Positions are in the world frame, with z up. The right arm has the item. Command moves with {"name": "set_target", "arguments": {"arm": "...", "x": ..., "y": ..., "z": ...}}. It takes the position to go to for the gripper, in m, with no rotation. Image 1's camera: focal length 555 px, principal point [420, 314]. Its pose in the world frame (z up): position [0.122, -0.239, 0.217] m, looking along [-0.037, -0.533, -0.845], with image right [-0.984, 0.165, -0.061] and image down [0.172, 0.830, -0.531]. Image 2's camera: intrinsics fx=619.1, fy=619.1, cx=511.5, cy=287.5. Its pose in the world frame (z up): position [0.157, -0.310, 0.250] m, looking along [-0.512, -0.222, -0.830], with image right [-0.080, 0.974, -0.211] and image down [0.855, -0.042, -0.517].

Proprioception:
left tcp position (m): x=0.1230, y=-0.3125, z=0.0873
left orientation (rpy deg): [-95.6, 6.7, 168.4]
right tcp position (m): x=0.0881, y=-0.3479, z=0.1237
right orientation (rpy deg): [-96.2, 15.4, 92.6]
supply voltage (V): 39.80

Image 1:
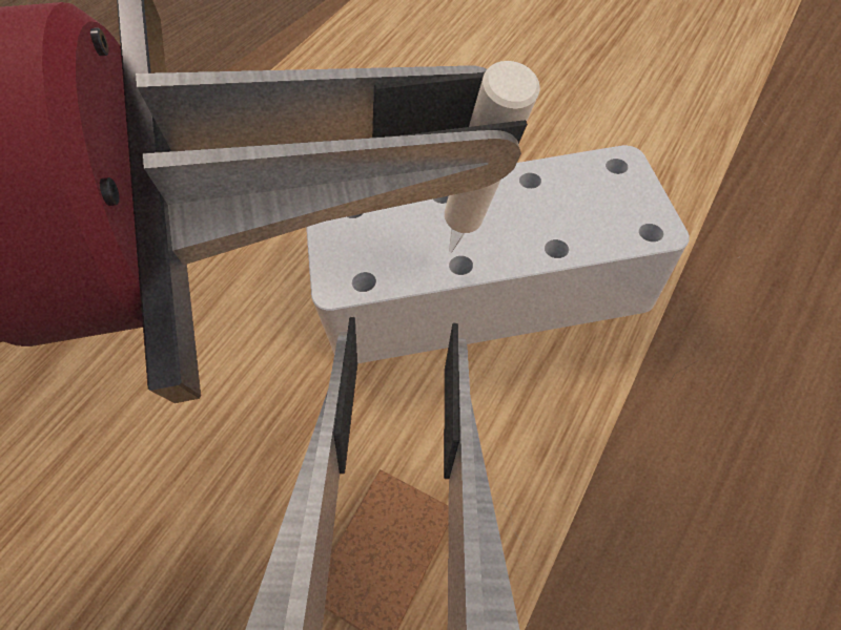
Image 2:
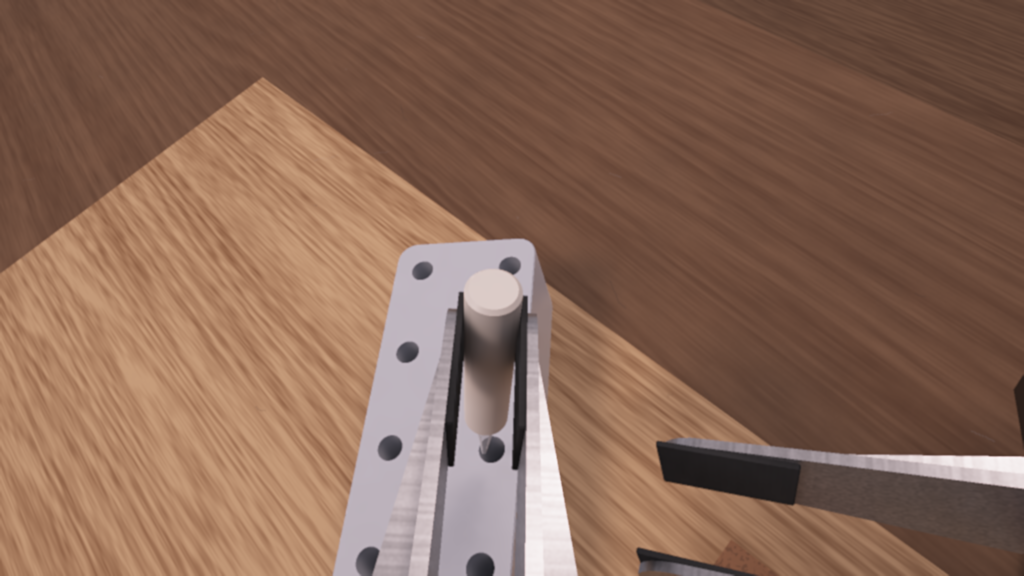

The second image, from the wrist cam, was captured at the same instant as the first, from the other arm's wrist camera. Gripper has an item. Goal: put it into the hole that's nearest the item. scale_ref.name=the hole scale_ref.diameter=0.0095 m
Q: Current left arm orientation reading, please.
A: [-95.6, 6.7, 168.4]

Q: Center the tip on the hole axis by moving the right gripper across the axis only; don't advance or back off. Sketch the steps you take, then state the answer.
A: Now at x=0.0881, y=-0.3479, z=0.1237
Move by x=-0.0039, y=-0.0002, z=0.0000
x: 0.0881 - 0.0039 = 0.0842
y: -0.3479 - 0.0002 = -0.3481
z: 0.1237 + 0.0000 = 0.1237
=> {"name": "set_target", "arguments": {"arm": "right", "x": 0.0842, "y": -0.3481, "z": 0.1237}}
